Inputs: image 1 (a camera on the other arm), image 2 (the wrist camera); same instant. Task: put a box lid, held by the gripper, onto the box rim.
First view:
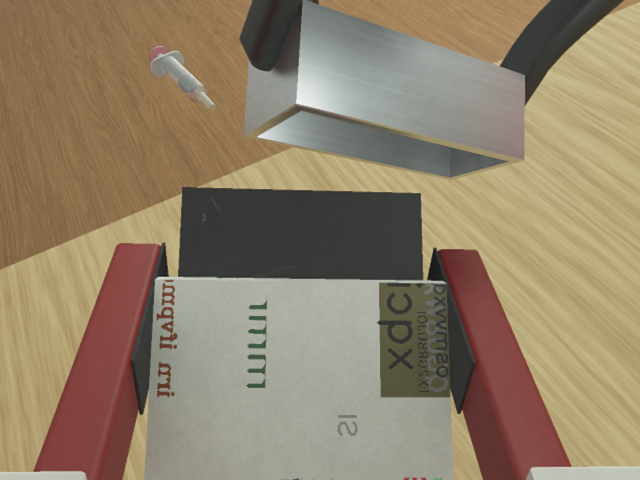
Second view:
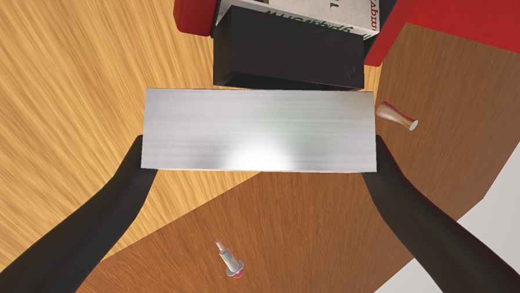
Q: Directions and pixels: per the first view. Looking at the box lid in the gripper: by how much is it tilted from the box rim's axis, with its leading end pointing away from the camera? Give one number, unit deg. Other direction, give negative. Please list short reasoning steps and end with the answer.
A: Leading end at (387, 149)
20 mm back along its center line: (390, 63)
If it were straight, that would be at (386, 65)
The difference has a component of 2.1 px nearer to the camera
At about 2.09 px/mm, that's 2.1 / 2.09 = 1.0 mm
Its back end leans asin(1.0 / 20) = 3° that way, so its leading end points further from the camera
Final answer: 3
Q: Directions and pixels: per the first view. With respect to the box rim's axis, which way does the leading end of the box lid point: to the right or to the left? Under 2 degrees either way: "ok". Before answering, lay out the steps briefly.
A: Leading end at (387, 149)
20 mm back along its center line: (390, 63)
If it were straight, that would be at (386, 65)
The difference has a component of 4.4 px to the right
At about 4.42 px/mm, that's 4.4 / 4.42 = 1.0 mm
Its back end leans asin(1.0 / 20) = 3° that way, so its leading end points to the left
Final answer: Left
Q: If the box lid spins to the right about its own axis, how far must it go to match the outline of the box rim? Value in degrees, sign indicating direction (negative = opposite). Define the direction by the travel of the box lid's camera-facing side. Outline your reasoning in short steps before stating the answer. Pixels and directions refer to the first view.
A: Across its leading end, its midline runs from (267, 122) to (484, 171)
Matched to the box rim, that would run from (255, 139) to (515, 158)
So it's rolled about 25° to the right
Final answer: -25
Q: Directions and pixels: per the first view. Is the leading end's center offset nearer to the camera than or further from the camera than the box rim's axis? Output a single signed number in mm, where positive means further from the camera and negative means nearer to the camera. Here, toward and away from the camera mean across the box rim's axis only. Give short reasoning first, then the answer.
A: The first view: leading end at (387, 149), box rim at (301, 200)
The second view: leading end at (259, 101), box rim at (290, 86)
Let g be the gap along the axis, d the offset away from the first view's camera, and s the offset to the right in the first view
s ≈ 19.7 mm
In the first view it looks 11.6 mm out along the axis: 0.97 g - 0.25 d + 0.02 s = 11.6
In the second view it looks -9.2 mm across the axis (right is positive): -0.62 d - 0.79 s = -9.2
Solving: g = 8.9 mm, d = -10.3 mm
Final answer: -10.3
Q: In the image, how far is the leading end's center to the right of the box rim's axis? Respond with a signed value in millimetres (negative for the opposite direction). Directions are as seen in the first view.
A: 19.7
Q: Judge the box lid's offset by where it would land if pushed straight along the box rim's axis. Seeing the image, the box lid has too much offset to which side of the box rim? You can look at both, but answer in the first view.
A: The right
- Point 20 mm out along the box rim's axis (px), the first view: (302, 120)
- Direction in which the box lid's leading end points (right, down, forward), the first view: [-0.05, 0.99, -0.14]
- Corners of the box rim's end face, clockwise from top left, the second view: (212, 85), (231, 71), (364, 88), (331, 97)
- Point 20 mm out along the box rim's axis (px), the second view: (290, 141)
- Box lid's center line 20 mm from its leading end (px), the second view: (258, 168)
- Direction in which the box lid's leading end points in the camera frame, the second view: [0.02, -0.99, 0.12]
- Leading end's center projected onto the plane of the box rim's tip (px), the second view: (259, 71)
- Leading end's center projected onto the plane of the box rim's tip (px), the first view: (388, 188)
